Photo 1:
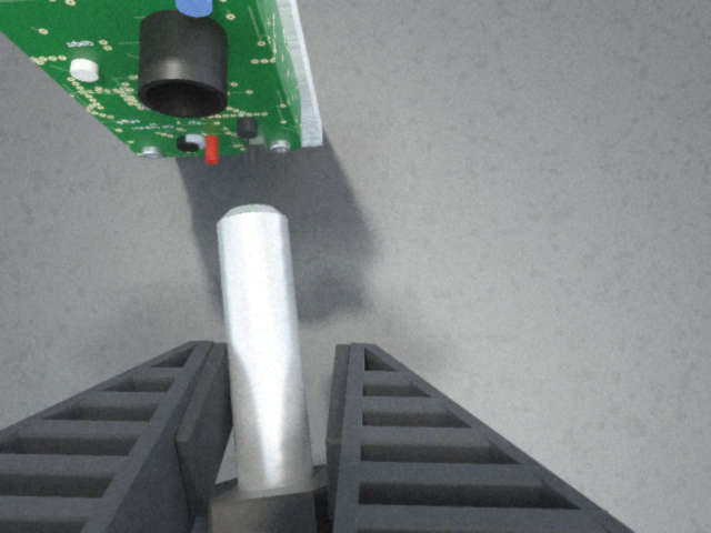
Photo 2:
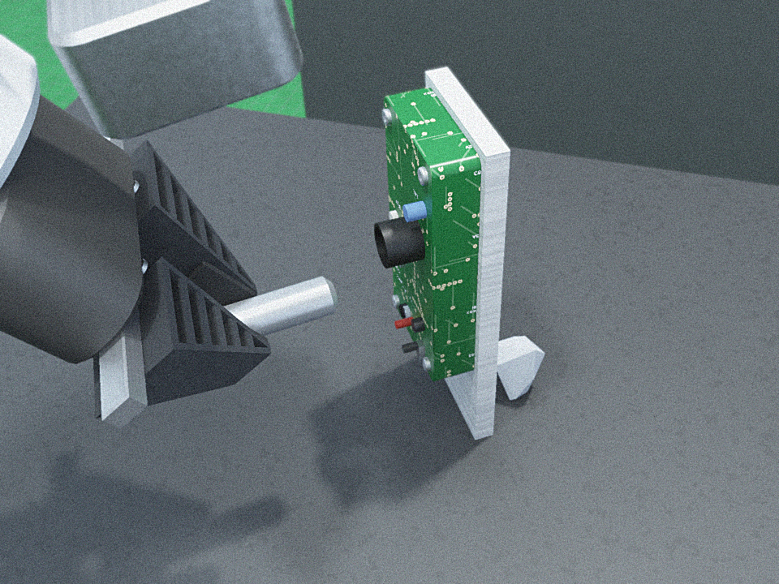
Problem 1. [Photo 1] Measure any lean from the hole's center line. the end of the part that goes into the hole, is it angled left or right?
left

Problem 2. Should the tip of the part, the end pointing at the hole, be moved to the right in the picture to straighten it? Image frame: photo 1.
Yes

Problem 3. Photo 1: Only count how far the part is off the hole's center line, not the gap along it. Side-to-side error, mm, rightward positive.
11 mm

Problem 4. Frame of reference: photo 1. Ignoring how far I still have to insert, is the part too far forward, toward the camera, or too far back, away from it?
It's too far back.

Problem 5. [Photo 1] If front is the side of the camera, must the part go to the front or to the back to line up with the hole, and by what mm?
To the front, 2 mm.

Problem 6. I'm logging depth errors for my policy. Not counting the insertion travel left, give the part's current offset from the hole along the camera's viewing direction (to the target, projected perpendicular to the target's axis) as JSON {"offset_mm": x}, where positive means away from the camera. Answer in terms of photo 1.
{"offset_mm": 2}
